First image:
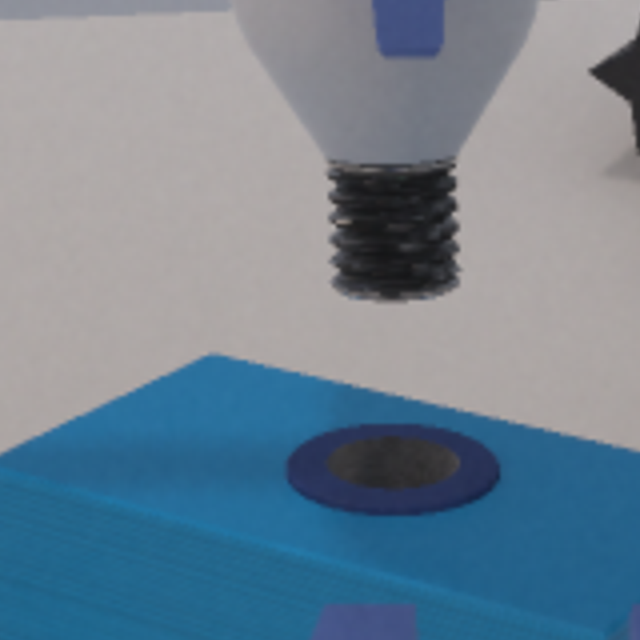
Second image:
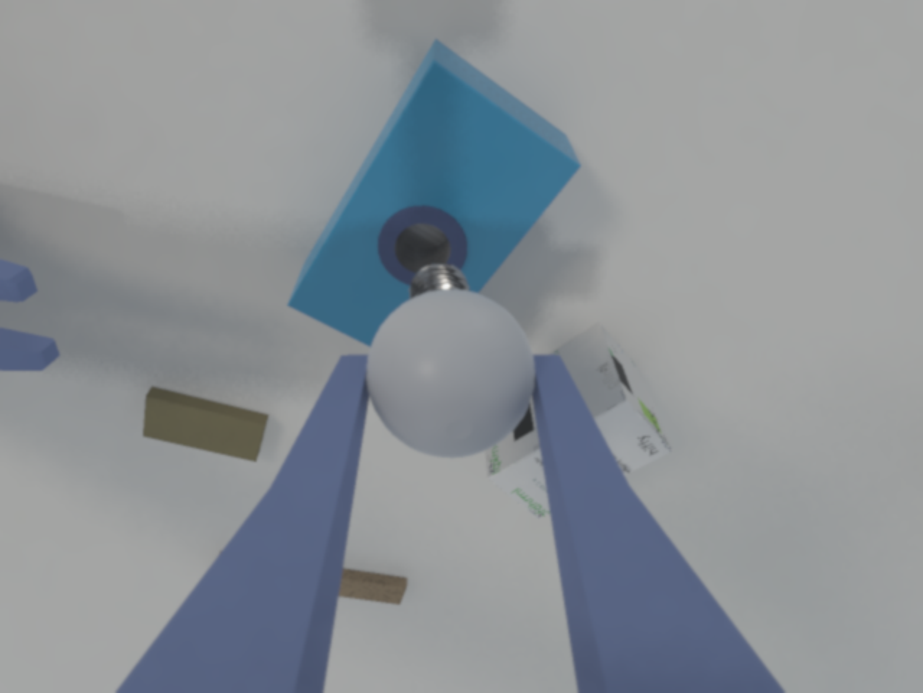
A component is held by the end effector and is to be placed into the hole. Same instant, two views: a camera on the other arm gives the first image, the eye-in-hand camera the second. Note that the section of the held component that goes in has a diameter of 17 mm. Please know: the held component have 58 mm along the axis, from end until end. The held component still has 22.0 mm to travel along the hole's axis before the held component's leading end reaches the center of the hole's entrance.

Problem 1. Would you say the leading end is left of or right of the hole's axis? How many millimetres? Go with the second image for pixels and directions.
right, 5 mm
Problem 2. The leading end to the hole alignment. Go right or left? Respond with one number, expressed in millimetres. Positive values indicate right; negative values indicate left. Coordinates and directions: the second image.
-5
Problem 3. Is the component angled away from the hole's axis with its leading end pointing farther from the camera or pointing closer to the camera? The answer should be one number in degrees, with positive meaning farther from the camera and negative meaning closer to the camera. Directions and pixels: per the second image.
2
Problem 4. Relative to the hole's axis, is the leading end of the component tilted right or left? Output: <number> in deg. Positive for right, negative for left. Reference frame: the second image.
-5
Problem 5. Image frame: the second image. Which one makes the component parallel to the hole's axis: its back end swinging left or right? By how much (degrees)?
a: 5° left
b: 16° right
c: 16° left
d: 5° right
a
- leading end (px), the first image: (396, 287)
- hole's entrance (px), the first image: (393, 462)
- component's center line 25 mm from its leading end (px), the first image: (389, 87)
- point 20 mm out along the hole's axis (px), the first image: (393, 316)
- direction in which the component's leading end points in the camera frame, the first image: [0.00, 0.93, 0.37]
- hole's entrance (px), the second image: (422, 249)
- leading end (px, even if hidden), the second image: (439, 288)
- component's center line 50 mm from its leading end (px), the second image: (455, 404)
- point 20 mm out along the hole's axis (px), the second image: (419, 282)
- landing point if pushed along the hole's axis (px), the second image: (440, 251)
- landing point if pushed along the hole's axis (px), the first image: (396, 446)
